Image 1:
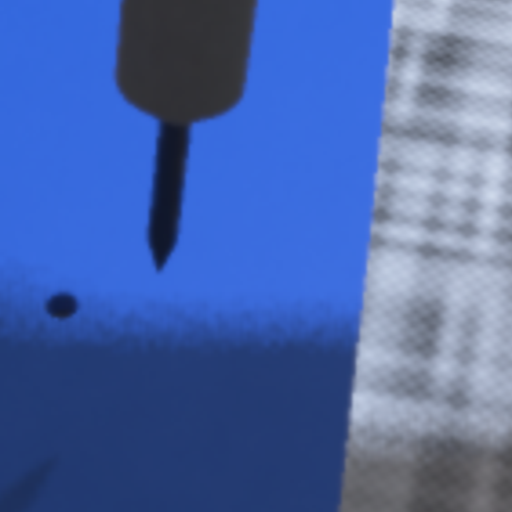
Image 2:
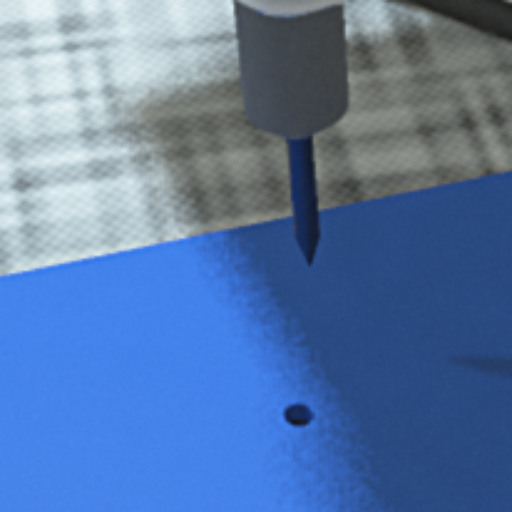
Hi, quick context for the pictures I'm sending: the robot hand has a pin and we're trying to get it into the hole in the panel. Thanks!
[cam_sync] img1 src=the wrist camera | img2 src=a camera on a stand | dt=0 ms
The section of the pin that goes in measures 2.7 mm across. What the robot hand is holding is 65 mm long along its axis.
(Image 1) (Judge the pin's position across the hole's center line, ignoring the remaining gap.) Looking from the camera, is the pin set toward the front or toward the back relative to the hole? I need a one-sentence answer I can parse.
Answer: It is set toward the front.

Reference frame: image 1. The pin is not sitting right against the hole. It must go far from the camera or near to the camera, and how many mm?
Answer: Far from the camera, by 6.2 mm.

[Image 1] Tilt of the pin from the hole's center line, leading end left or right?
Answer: left

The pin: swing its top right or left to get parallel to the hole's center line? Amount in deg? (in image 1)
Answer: left, 5°

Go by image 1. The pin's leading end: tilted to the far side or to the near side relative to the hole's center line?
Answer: near side

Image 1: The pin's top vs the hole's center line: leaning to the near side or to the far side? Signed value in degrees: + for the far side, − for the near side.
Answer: 3

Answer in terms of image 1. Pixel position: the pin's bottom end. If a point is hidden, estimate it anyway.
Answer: (158, 271)

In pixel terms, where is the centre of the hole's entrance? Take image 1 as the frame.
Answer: (61, 305)

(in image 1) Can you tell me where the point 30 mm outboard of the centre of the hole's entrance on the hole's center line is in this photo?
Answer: (44, 72)

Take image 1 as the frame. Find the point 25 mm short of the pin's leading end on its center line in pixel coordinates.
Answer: (183, 49)

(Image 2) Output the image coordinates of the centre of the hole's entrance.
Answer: (298, 414)

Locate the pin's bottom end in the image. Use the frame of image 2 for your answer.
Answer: (309, 264)

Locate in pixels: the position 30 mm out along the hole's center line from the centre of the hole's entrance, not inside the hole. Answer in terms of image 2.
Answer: (306, 213)

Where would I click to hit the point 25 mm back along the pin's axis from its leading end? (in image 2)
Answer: (294, 77)

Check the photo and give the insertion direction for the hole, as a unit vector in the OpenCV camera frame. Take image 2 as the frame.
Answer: [0.01, 0.72, 0.69]

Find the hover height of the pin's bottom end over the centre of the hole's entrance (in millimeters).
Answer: 11.5 mm

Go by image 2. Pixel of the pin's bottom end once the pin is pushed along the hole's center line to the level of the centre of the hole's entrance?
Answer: (306, 336)

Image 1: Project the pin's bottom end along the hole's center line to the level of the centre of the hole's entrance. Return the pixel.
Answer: (160, 351)
